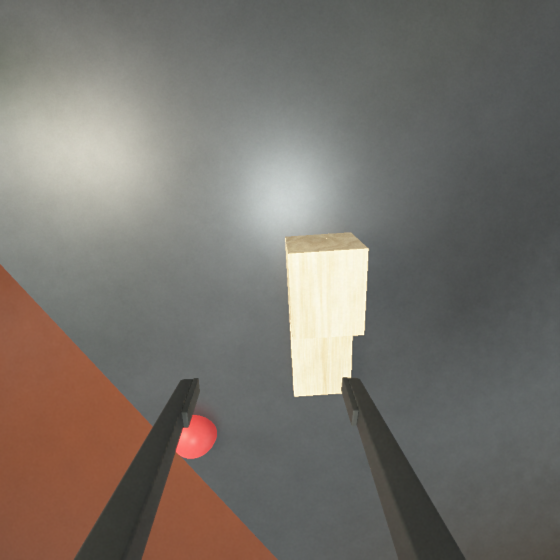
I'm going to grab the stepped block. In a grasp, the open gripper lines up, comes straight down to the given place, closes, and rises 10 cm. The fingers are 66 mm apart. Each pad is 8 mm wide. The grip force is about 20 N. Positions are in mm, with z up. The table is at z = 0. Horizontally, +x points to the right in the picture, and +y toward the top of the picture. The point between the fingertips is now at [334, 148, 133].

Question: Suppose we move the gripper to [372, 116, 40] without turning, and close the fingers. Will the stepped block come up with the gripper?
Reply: No.
